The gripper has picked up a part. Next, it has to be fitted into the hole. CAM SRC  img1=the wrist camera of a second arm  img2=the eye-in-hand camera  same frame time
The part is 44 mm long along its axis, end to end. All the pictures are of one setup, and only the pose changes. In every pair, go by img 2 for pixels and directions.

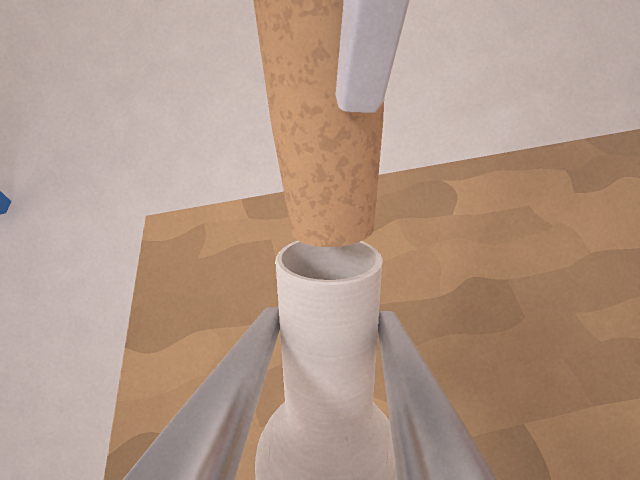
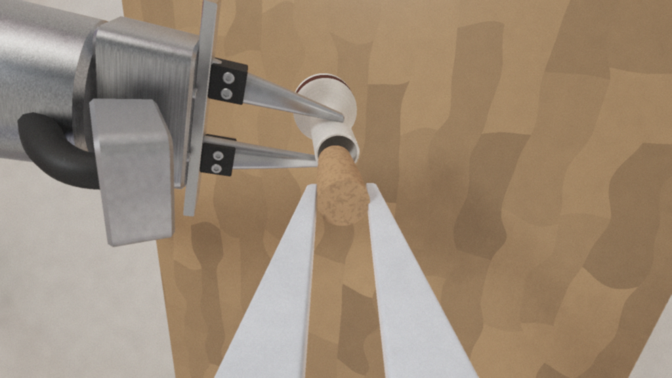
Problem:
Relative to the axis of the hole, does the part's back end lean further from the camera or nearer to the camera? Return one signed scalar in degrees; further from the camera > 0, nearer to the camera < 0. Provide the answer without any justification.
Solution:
-4
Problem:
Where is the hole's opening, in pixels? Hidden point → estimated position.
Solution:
(337, 154)

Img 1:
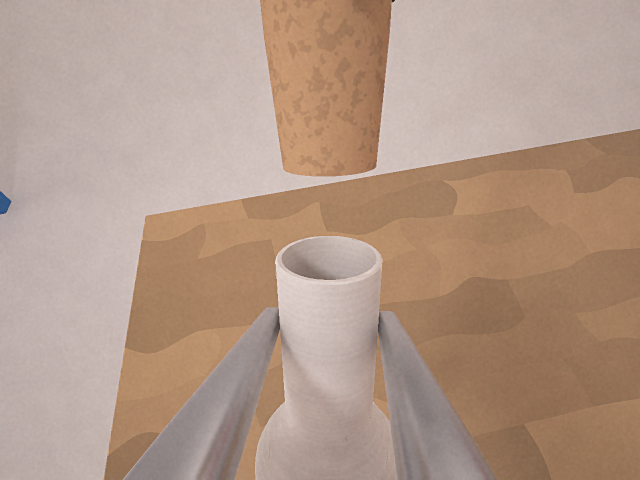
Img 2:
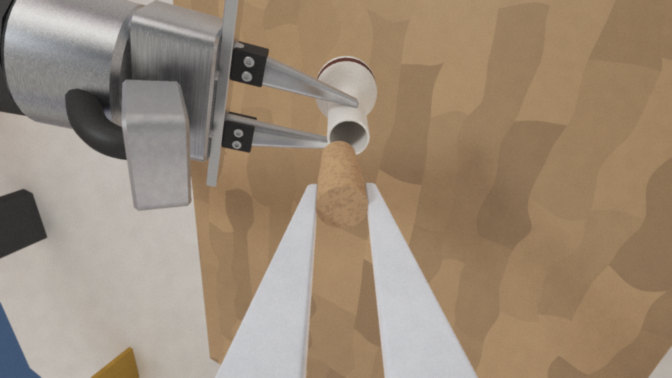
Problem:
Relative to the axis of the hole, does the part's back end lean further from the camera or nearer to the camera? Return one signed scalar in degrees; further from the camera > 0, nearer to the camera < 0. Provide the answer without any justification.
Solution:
-1
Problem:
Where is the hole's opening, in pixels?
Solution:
(348, 138)

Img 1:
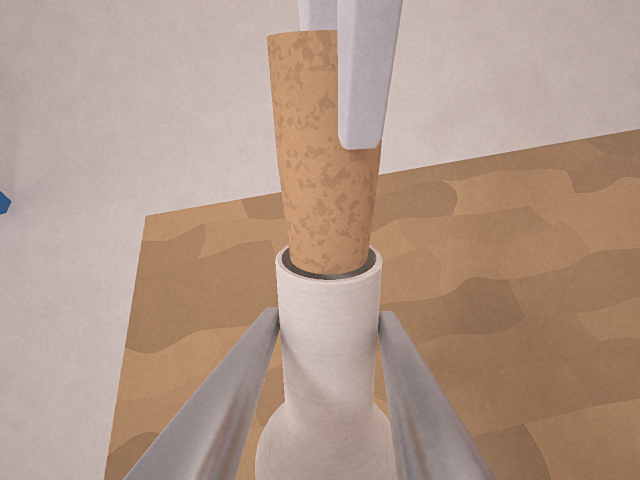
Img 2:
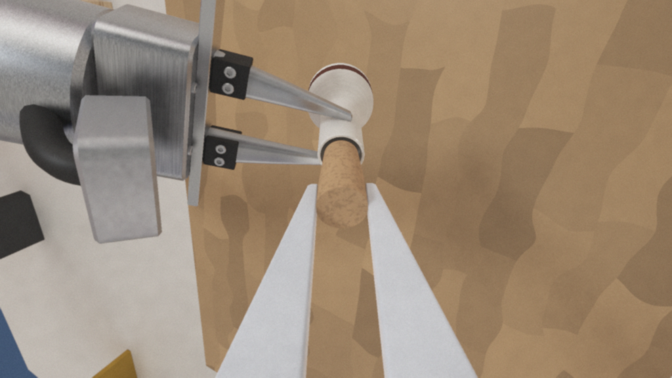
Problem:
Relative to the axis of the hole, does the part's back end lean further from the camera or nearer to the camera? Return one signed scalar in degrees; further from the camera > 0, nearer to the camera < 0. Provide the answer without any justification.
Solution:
0
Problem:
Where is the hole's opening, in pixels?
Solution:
(341, 155)
